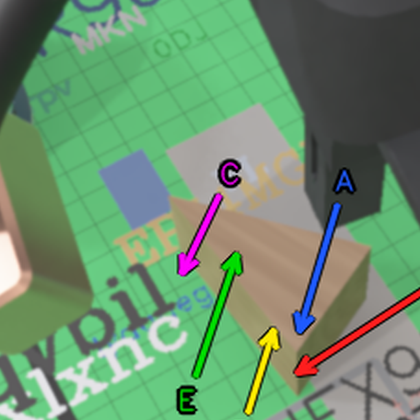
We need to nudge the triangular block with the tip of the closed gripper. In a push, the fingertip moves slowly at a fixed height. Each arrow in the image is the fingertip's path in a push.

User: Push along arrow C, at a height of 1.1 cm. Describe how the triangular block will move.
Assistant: It slides, and turns counterclockwise by about 30° (seen from above).
